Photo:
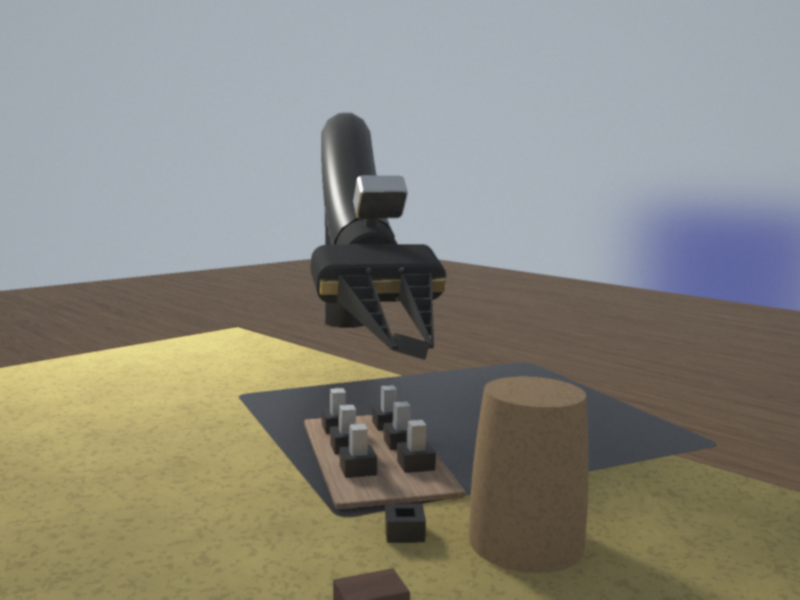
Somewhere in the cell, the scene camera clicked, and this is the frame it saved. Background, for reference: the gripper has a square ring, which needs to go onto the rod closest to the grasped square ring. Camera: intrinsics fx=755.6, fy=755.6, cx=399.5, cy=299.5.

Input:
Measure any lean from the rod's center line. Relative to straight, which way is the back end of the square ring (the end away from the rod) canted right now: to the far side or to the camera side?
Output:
Far side

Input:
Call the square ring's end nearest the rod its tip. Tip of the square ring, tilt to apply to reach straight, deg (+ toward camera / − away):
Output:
-15°

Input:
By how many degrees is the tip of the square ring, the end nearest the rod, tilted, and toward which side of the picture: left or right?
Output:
15° to the left

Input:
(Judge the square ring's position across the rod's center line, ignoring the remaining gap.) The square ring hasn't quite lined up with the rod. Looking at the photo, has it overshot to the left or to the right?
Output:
It has overshot to the right.

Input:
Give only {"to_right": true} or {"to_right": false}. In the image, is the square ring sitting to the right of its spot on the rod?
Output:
{"to_right": true}
